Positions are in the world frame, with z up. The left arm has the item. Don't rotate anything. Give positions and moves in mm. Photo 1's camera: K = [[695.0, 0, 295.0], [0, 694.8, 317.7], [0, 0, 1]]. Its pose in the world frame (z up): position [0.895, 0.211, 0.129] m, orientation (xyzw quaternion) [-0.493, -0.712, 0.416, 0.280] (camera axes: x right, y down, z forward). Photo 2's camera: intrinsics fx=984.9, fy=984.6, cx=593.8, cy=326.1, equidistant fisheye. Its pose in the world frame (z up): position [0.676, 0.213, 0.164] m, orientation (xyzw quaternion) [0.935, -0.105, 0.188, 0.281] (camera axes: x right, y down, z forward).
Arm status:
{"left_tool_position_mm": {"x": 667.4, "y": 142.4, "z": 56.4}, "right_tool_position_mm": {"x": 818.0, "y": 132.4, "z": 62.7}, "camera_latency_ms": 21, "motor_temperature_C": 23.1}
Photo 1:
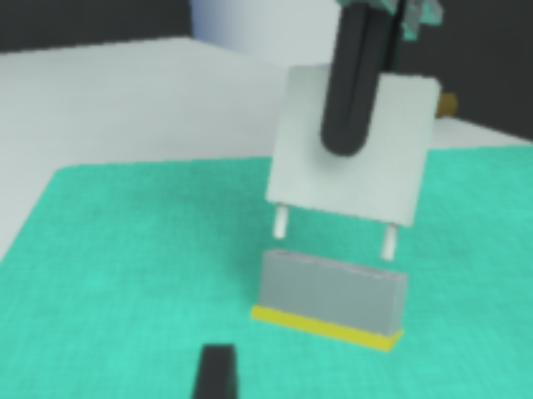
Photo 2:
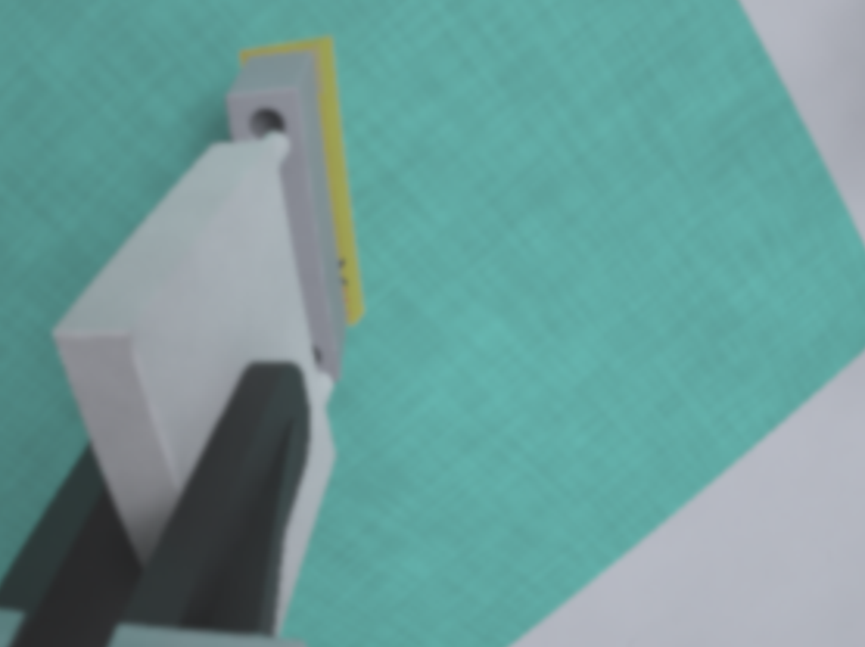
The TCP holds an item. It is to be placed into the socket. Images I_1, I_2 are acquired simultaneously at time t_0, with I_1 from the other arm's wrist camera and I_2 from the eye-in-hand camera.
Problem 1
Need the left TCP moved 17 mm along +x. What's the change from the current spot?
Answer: {"x": 17.0, "y": 0.0, "z": 0.0}
